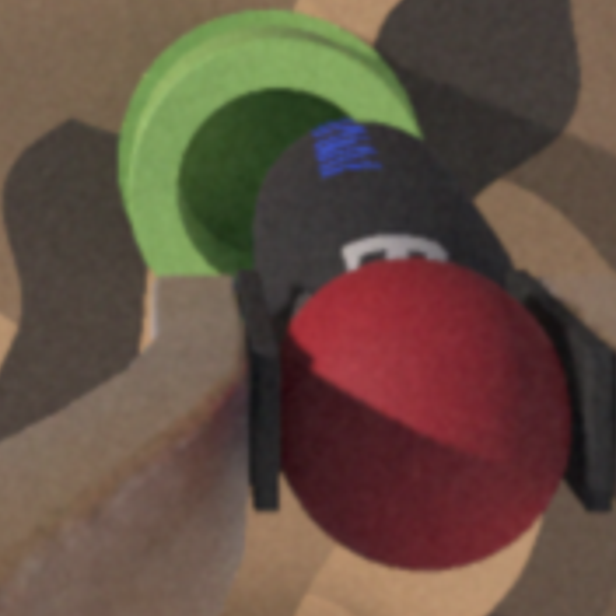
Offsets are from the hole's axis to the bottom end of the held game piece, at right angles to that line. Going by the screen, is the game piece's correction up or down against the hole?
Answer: The correction is down on the screen.
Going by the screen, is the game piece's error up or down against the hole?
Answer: The error is up on the screen.
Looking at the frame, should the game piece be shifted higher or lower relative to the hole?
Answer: Lower
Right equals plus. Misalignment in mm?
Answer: 6.8 mm
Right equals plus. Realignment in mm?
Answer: -6.8 mm
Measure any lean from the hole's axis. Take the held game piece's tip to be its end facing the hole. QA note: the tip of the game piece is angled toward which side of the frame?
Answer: Right
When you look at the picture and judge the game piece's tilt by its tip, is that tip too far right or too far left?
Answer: The tip is too far right.
